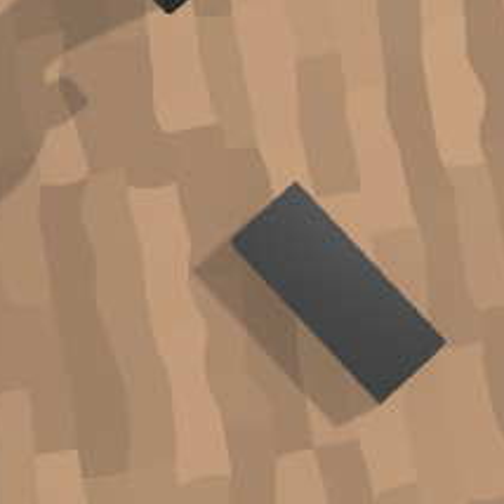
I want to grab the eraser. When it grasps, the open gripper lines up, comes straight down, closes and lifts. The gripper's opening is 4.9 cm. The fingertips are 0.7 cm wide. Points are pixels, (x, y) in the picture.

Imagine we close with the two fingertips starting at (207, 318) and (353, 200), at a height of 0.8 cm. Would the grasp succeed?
Yes
